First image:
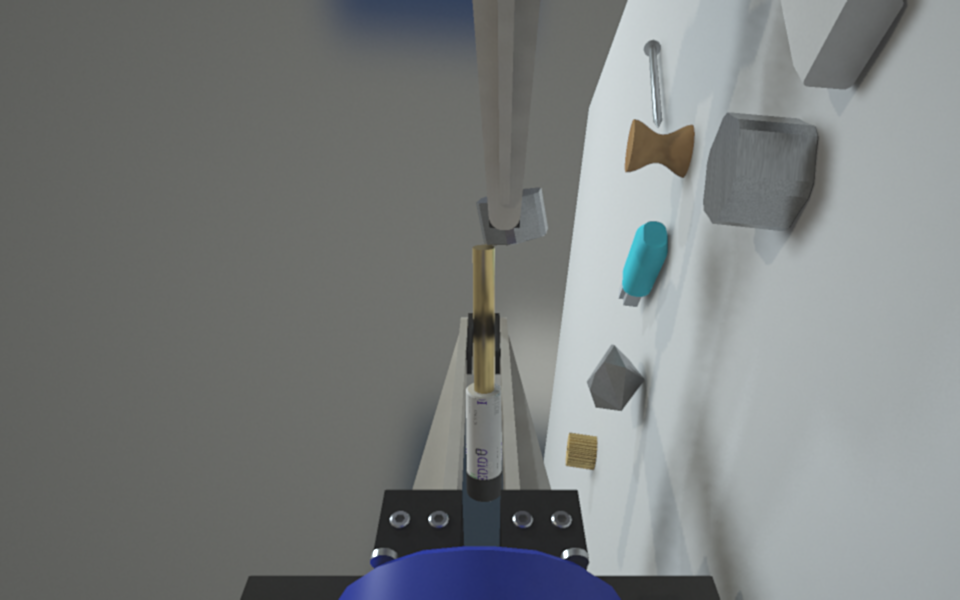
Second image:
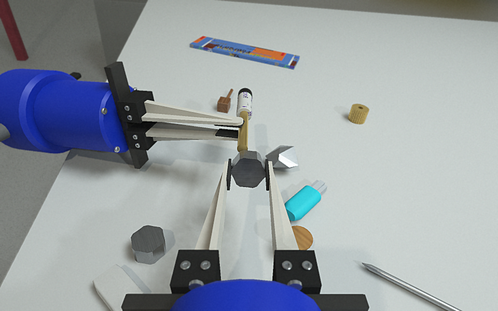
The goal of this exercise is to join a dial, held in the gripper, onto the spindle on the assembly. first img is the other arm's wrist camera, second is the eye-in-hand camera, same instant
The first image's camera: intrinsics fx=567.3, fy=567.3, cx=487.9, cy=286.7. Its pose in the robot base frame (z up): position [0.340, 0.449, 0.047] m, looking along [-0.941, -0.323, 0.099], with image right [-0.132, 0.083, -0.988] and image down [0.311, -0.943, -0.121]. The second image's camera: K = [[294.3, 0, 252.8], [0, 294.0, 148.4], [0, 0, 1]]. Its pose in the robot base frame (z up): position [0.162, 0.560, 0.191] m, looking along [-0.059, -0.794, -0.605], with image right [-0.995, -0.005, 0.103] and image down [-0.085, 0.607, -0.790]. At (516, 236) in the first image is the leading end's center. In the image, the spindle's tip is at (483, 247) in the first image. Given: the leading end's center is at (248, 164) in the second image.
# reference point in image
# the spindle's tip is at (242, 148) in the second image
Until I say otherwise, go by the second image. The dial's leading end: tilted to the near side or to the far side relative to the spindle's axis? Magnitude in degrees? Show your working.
If it were straight, the dial would be seen about 36° from end-on
It's seen about 24° from end-on
Its back end leans 36 - 24 = 12° to the near side, so its leading end points to the far side
Answer: Far side, 12 degrees

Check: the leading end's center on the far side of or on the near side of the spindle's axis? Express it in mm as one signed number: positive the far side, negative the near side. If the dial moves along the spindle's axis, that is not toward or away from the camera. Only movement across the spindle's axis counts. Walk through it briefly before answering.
The second image: leading end at (248, 164), spindle at (242, 148)
The first image: leading end at (516, 236), spindle at (483, 247)
Let g be the gap along the axis, d the offset away from the second image's camera, and s the offset to the right in the second image
s ≈ 4.3 mm
In the second image it looks 10.5 mm out along the axis: 0.54 g + 0.84 d - 0.02 s = 10.5
In the first image it looks 3.6 mm out along the axis: 0.97 g - 0.02 d + 0.25 s = 3.6
Solving: g = 2.8 mm, d = 10.8 mm
Answer: +10.8
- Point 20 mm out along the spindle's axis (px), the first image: (483, 187)
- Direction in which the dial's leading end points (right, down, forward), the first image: [0.19, 0.94, 0.28]
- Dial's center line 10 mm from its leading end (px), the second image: (248, 170)
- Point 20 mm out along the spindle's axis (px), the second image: (241, 166)
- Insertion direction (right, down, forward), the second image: [0.00, -0.54, 0.84]
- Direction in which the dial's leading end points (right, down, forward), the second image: [-0.03, -0.37, 0.93]
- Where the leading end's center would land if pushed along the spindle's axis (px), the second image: (248, 161)
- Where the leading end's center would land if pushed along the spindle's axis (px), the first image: (516, 244)
